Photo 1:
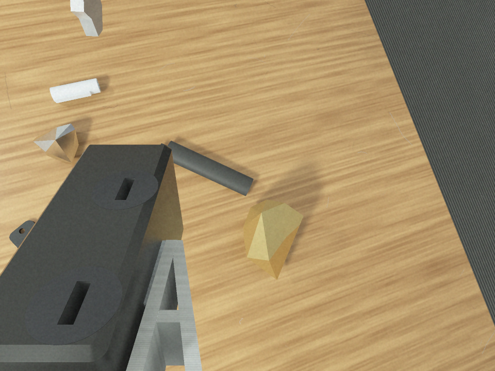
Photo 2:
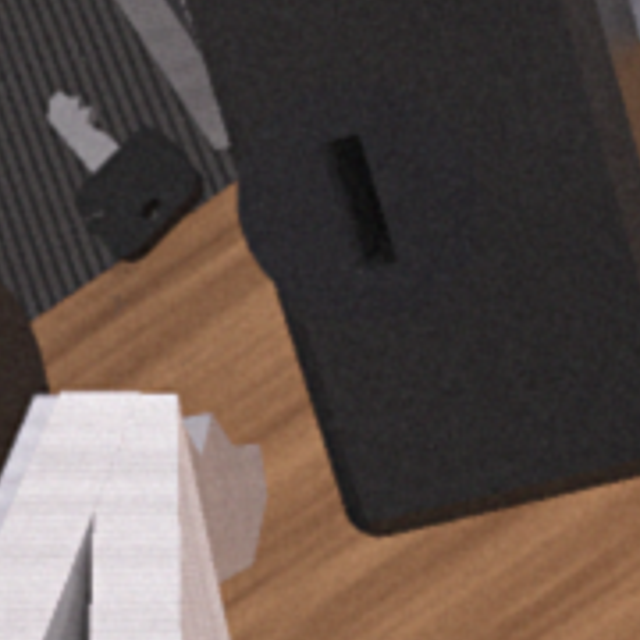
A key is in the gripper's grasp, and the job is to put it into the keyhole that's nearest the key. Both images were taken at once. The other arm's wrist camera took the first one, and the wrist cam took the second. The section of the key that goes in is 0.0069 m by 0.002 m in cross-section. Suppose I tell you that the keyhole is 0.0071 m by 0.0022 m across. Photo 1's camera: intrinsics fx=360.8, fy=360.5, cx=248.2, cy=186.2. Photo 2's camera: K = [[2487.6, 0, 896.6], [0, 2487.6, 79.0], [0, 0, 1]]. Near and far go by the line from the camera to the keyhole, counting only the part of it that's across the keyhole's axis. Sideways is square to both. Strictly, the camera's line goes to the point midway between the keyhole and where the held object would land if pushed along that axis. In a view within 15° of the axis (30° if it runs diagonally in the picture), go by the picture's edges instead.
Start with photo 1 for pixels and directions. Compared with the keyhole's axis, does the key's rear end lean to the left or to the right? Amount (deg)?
left, 5 degrees
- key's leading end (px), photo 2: (240, 473)
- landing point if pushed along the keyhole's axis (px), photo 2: (390, 284)
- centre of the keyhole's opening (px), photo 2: (358, 203)
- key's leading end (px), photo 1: (94, 32)
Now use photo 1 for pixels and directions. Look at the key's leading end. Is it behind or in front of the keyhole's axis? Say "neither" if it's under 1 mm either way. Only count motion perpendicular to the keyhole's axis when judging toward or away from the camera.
behind
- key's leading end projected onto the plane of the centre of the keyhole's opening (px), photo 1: (129, 175)
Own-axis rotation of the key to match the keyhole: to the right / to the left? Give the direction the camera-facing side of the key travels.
right
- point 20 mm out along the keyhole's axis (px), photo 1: (100, 94)
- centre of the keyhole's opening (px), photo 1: (125, 188)
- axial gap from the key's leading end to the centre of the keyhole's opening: 0.0285 m
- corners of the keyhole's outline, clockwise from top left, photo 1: (124, 178), (135, 178), (126, 200), (114, 200)
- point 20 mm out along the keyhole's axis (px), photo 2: (255, 312)
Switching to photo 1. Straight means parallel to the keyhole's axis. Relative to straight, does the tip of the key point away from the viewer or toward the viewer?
away
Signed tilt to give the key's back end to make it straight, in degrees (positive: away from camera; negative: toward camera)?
+12°
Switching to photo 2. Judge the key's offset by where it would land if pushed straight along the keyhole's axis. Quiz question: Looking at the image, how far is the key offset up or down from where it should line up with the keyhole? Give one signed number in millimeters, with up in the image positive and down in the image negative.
-4.4 mm
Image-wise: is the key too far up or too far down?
Too far down
